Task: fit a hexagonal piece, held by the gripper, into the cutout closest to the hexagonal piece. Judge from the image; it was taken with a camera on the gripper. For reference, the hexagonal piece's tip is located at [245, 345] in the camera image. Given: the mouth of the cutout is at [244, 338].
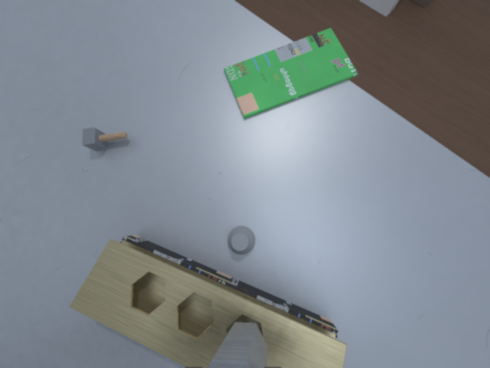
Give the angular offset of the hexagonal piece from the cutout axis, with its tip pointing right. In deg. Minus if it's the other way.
7

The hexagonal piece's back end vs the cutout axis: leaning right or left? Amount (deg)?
left, 7 deg

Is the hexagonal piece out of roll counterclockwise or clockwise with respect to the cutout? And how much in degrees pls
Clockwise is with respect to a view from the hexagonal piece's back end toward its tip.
counterclockwise, 21 deg

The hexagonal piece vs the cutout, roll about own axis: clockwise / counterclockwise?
counterclockwise

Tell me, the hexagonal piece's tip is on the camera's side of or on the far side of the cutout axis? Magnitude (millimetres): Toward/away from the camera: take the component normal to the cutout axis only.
camera's side, 0.1 mm

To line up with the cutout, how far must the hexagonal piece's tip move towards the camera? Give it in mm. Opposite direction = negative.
-0.1

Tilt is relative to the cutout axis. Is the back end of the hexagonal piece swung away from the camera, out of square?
No

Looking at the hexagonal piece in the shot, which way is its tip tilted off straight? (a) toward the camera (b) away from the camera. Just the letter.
b
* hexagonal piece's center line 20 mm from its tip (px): [239, 363]
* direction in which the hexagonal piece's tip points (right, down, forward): [0.12, 0.38, 0.92]
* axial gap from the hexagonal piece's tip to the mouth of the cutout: 9.6 mm
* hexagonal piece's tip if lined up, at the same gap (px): [244, 345]
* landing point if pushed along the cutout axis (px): [245, 338]
